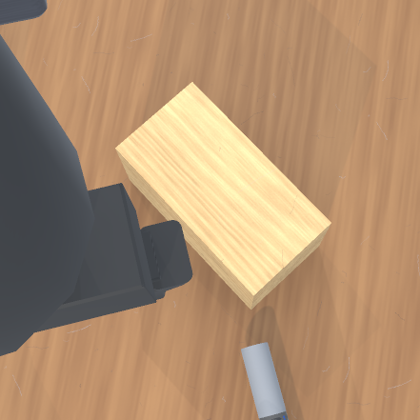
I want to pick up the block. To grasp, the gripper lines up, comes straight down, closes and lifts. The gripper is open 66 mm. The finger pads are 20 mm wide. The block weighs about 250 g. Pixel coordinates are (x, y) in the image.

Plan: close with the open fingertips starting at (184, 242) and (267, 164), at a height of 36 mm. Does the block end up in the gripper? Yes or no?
Yes
